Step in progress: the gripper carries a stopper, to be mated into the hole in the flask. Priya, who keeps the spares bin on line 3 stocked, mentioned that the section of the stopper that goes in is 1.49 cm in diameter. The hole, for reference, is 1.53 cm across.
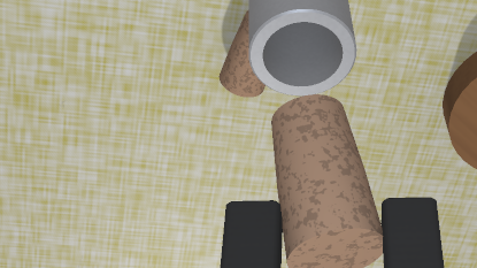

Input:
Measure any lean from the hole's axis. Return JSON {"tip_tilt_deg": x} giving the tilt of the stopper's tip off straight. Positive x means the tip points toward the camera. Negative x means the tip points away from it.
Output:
{"tip_tilt_deg": 14.4}
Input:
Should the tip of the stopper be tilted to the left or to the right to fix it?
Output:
The tip should be tilted to the right.
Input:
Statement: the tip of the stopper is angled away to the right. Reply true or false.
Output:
false
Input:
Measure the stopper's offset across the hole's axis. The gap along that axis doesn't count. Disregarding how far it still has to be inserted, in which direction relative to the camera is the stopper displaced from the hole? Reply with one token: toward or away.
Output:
away
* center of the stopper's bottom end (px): x=307, y=117
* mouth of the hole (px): x=302, y=55
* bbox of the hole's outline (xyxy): [262, 22, 342, 86]
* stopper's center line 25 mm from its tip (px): x=335, y=247
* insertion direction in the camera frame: [-0.08, -0.54, 0.84]
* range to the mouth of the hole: 16.5 cm
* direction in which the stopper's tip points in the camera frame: [-0.19, -0.72, 0.67]
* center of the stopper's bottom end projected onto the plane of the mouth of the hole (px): x=303, y=61
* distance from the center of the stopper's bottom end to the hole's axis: 1.5 mm
